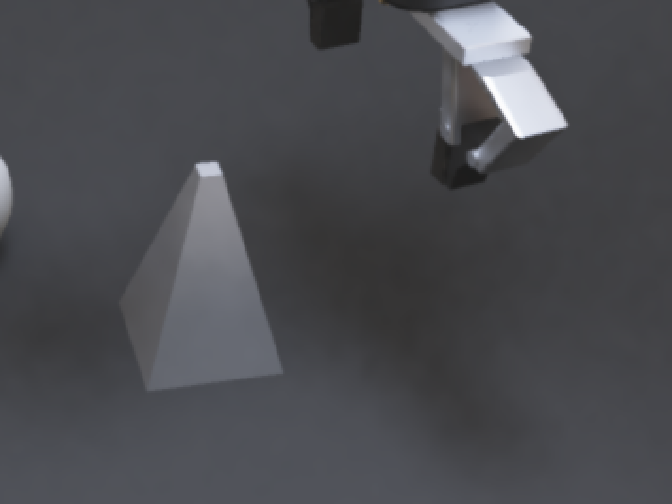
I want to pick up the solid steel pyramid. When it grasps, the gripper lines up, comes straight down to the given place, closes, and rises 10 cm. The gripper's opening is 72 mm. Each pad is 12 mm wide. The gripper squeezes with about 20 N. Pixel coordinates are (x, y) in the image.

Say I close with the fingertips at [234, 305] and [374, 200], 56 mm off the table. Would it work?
No.
